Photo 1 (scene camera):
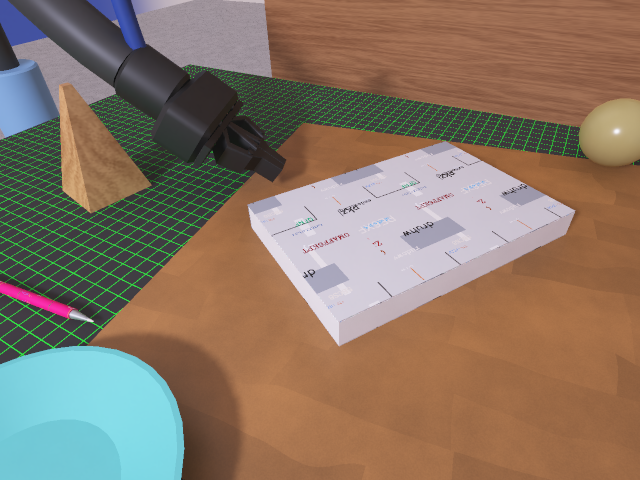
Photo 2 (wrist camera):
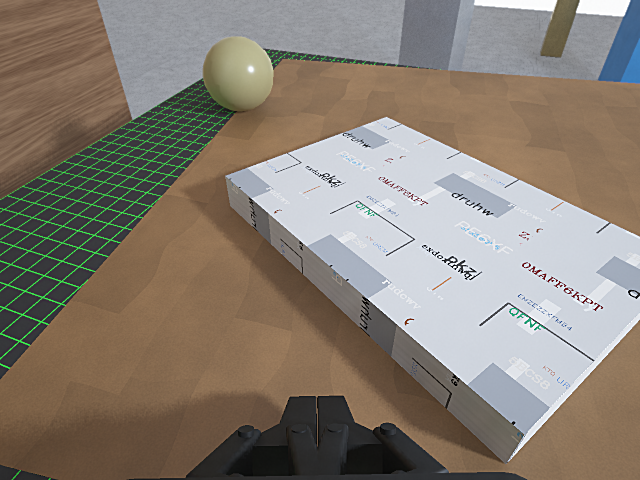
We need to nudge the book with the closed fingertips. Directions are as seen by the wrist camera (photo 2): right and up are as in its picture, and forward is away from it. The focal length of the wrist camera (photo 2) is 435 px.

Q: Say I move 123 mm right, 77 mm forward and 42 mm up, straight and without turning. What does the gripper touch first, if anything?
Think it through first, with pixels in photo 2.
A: Path of the gripper's tip: [317, 419] to [548, 280]
Height above the table: 14 mm to -3 mm
After 37 mm, a finger hits the book at [417, 353].
Answer: The book

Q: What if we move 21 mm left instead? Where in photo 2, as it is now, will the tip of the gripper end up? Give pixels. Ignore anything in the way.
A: [257, 419]
